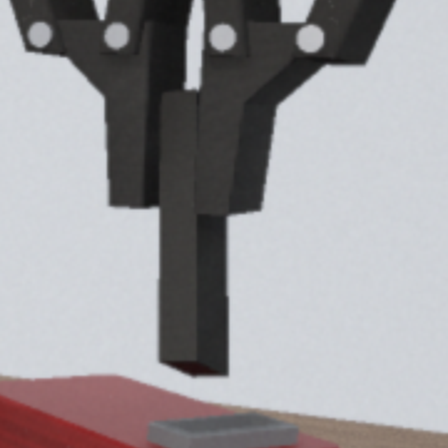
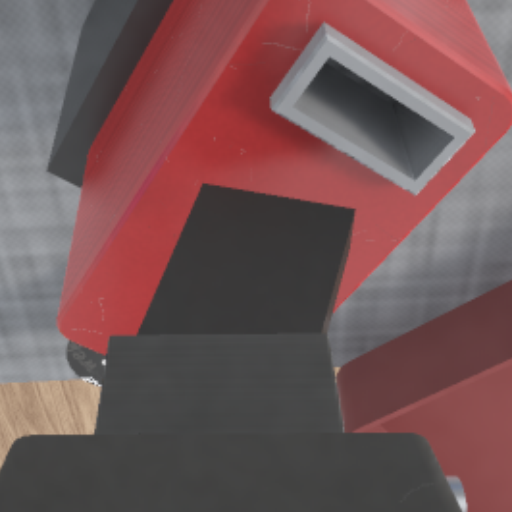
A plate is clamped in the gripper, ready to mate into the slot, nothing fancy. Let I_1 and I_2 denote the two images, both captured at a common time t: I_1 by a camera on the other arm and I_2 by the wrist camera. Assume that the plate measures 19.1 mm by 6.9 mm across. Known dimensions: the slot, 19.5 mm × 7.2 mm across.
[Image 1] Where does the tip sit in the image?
[194, 370]

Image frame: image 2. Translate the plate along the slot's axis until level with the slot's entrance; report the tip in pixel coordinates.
[274, 189]

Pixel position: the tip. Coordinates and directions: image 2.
[277, 215]

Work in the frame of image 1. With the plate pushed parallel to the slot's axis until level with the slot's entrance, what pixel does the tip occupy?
[192, 403]

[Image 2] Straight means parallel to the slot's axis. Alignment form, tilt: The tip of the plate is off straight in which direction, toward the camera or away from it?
The tip is off straight by 4° toward the camera.

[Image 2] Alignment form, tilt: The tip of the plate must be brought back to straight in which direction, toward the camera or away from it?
The tip must be brought back 4° away from the camera.

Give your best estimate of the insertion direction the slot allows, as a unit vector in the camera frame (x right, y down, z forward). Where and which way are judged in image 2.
[0.01, -0.73, 0.68]

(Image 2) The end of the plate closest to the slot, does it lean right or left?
It leans right.

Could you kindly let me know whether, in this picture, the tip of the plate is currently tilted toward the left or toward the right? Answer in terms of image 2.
The tip is tilted toward the right.

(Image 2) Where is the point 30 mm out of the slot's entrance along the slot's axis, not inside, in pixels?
[415, 279]

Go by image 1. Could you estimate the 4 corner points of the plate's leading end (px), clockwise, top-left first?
[157, 362], [196, 361], [228, 377], [192, 377]

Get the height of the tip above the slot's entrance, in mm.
6

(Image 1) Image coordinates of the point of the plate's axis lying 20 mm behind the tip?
[194, 259]

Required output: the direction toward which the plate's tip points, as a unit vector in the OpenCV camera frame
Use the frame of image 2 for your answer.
[0.29, -0.79, 0.54]

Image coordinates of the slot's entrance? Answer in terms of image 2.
[374, 122]

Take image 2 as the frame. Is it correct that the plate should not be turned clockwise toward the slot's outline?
No

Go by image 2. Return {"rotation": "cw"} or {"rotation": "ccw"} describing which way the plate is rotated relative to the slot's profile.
{"rotation": "ccw"}

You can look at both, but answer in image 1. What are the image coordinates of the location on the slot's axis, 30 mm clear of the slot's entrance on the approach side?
[232, 243]

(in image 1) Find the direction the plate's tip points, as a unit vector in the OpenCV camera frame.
[-0.05, 0.95, -0.30]

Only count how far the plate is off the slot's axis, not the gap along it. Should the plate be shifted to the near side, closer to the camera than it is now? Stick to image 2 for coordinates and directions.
Yes

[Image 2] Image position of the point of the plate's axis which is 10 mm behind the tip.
[257, 272]

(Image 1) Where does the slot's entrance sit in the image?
[223, 423]

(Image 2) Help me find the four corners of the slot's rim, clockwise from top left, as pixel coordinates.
[329, 56], [454, 137], [415, 181], [292, 106]

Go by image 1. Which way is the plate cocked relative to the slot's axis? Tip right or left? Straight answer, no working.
right

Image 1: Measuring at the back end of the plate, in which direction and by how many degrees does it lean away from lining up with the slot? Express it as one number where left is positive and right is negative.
+3°
